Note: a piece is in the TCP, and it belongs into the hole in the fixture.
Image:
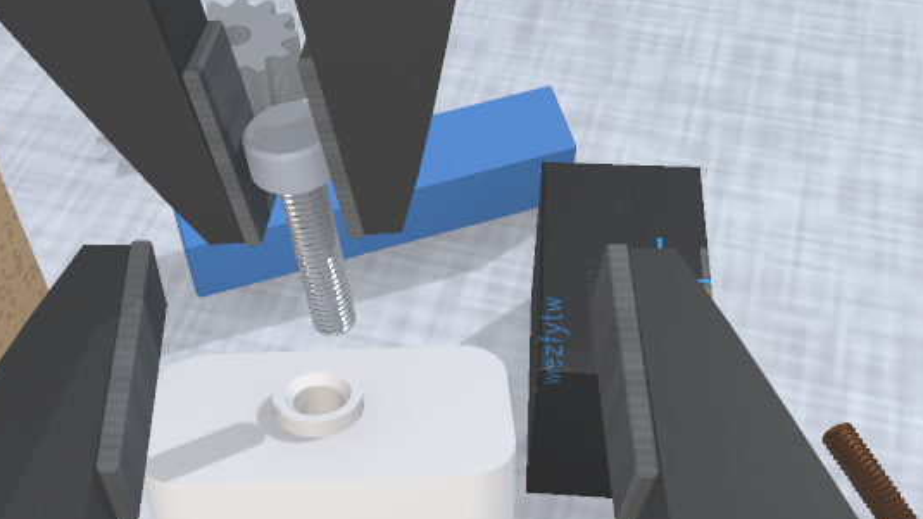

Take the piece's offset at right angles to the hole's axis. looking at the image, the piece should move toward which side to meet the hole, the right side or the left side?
the left side
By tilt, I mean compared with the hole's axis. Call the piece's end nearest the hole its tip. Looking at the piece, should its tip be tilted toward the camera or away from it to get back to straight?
toward
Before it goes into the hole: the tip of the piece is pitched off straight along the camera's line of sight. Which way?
Away from the lens
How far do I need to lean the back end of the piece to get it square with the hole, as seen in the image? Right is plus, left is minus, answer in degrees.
6°
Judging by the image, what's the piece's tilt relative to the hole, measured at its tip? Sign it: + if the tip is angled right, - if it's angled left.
6°
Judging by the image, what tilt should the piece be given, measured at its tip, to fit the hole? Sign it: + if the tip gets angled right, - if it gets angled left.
-6°
